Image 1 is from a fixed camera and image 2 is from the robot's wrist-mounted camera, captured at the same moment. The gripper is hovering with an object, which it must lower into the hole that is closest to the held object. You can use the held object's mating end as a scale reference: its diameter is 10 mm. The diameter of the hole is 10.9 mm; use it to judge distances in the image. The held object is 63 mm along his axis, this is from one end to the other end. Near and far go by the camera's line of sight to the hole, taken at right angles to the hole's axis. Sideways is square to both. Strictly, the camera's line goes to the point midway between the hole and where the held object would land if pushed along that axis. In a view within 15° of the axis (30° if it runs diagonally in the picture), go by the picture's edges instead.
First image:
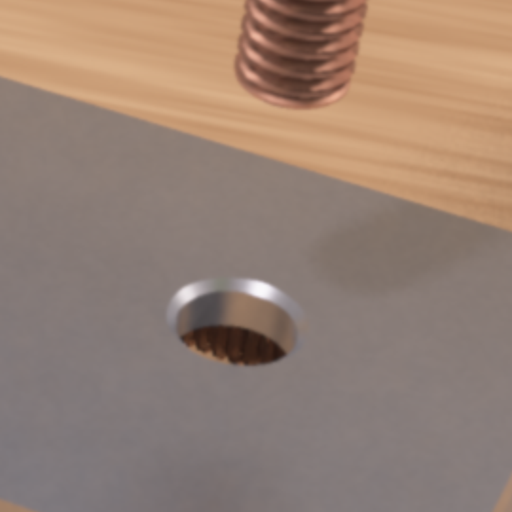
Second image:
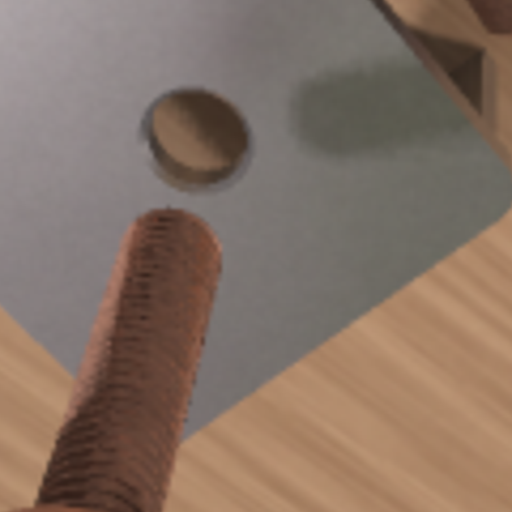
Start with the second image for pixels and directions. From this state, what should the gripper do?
Move the object 1.1 mm left. Then slide it straight in.
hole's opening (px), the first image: (237, 321)
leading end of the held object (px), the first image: (291, 79)
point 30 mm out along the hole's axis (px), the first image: (287, 35)
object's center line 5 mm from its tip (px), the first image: (301, 28)
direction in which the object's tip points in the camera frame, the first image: [-0.02, 0.75, 0.66]
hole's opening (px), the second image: (196, 142)
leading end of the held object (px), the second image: (173, 251)
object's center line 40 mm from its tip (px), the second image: (106, 485)
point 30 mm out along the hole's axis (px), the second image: (153, 273)
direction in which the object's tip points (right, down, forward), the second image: [0.00, -0.61, 0.79]
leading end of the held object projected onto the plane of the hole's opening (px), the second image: (207, 142)
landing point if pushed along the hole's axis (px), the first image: (249, 317)
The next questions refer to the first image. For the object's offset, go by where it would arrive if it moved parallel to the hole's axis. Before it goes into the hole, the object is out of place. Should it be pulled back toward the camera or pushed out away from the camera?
Pulled back
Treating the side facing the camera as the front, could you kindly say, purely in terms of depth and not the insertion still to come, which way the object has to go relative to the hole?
Toward the front
